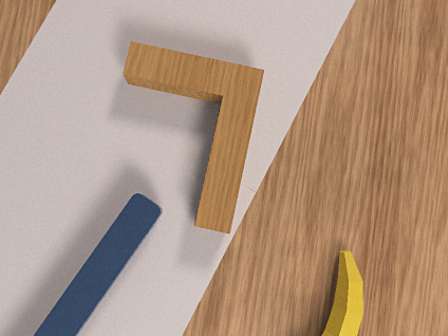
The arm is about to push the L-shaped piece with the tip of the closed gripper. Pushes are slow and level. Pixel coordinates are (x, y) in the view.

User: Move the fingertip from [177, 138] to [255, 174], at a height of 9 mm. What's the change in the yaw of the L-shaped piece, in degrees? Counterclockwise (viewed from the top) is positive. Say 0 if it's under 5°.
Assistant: 19
